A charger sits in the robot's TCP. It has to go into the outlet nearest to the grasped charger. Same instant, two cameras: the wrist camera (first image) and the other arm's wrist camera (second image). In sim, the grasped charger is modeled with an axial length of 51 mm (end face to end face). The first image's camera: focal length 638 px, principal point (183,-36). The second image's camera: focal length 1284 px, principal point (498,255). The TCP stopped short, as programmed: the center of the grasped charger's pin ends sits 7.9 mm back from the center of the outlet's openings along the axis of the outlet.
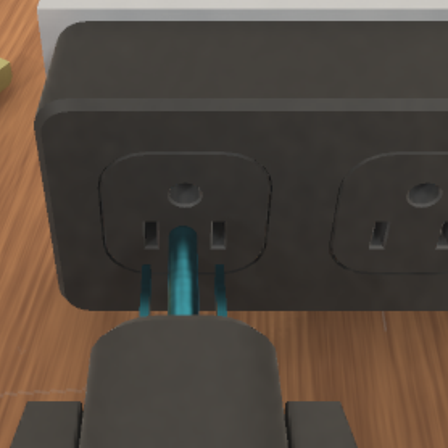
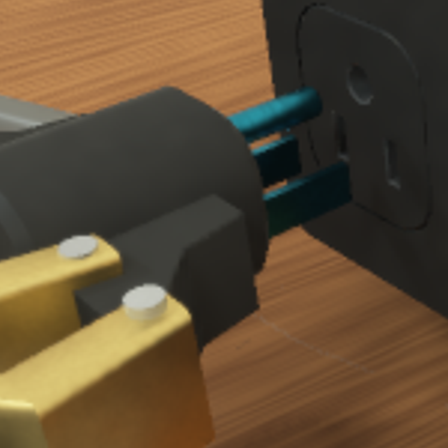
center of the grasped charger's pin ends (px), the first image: (183,255)
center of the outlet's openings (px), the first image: (184,217)
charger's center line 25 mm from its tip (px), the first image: (183,415)
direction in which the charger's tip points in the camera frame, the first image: [0.00, -0.49, 0.87]
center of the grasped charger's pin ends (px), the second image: (319,136)
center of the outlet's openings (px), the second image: (362,119)
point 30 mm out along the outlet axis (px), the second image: (192,190)
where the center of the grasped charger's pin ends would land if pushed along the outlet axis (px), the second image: (360,118)
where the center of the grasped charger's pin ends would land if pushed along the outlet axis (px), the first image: (183,217)
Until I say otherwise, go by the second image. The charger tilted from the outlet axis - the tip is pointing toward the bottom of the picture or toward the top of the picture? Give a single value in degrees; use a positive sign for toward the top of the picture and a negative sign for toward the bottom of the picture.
0.0
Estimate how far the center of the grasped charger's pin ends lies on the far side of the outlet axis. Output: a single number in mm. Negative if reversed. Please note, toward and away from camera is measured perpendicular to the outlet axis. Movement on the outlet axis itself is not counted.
+0.3
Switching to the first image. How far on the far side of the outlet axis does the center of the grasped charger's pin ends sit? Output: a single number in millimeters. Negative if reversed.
0.0
